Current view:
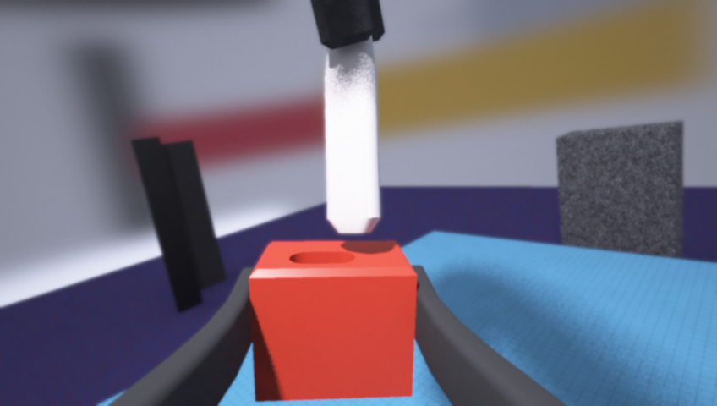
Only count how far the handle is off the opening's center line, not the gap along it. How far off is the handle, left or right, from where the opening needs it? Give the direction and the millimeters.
8.9 mm right
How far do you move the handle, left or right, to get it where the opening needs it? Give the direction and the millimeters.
8.9 mm left
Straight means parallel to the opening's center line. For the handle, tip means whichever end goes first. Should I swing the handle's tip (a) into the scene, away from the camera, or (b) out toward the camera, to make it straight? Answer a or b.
a
